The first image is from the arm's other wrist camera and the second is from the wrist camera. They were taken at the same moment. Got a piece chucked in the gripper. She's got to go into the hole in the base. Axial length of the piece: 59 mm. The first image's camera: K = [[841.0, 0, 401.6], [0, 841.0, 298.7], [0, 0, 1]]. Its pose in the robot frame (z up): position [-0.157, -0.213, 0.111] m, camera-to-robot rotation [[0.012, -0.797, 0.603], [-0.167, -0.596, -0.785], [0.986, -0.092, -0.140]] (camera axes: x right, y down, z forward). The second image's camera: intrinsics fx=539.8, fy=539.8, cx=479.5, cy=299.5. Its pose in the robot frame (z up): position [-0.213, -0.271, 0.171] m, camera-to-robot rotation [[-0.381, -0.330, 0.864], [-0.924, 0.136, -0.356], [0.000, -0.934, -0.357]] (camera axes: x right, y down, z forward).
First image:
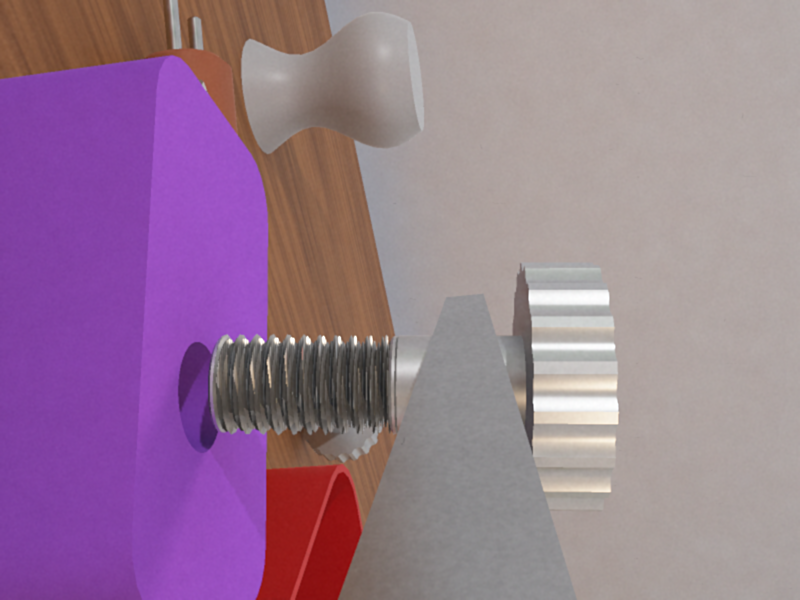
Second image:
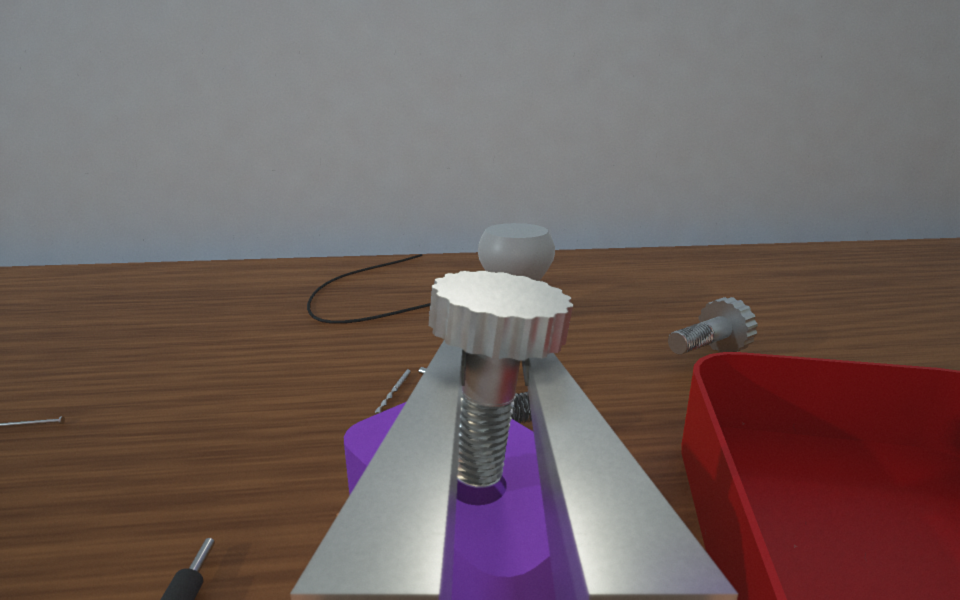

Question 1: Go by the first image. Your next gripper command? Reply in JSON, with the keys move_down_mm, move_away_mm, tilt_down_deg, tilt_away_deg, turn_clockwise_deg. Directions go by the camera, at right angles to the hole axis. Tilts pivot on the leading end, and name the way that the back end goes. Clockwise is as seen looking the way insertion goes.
{"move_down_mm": 1.8, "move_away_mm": -1.8, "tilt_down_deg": -5, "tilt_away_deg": -6, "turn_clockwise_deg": 0}
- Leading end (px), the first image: [220, 384]
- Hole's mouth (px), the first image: [201, 396]
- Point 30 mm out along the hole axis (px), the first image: [388, 382]
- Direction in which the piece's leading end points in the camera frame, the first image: [-1.00, 0.00, 0.05]
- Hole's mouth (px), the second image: [478, 484]
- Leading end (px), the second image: [476, 472]
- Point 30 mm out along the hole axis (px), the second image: [477, 399]
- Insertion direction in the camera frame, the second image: [0.00, 0.93, 0.36]
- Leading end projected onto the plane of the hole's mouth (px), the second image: [476, 479]
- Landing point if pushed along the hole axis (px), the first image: [204, 385]

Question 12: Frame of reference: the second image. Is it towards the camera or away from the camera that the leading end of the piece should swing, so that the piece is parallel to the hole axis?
Away

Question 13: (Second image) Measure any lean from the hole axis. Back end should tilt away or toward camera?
toward
